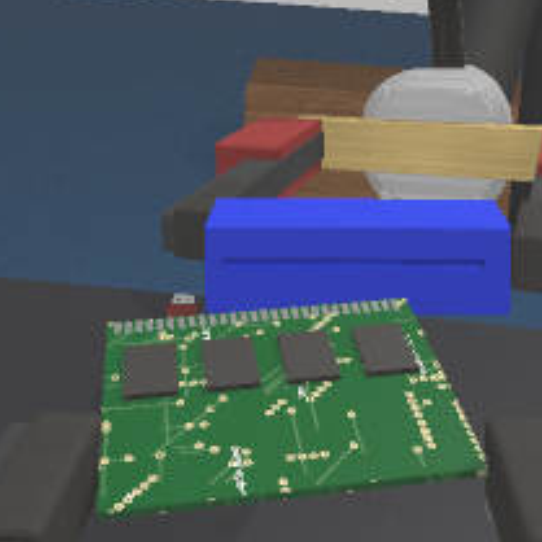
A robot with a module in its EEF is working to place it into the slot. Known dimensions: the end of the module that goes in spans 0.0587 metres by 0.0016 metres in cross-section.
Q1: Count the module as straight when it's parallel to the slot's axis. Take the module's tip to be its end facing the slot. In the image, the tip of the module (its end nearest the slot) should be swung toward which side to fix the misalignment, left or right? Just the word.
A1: right
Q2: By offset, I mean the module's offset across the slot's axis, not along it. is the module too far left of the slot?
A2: yes
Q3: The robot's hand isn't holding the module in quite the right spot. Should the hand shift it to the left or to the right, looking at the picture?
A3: It should shift it to the right.
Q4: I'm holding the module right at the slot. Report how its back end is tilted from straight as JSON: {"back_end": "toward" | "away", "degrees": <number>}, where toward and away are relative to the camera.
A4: {"back_end": "away", "degrees": 10}
